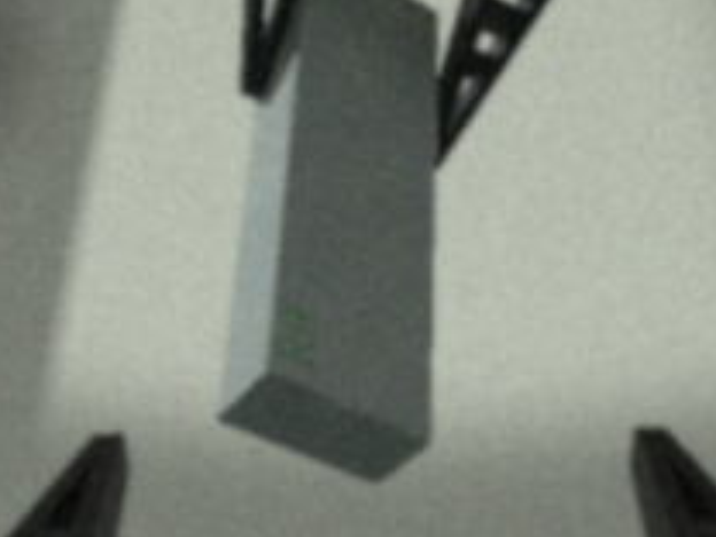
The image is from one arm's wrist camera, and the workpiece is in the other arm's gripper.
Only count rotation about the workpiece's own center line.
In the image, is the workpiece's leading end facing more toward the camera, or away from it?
toward

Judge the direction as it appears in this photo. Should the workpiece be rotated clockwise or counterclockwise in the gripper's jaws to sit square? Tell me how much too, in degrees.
9° counterclockwise
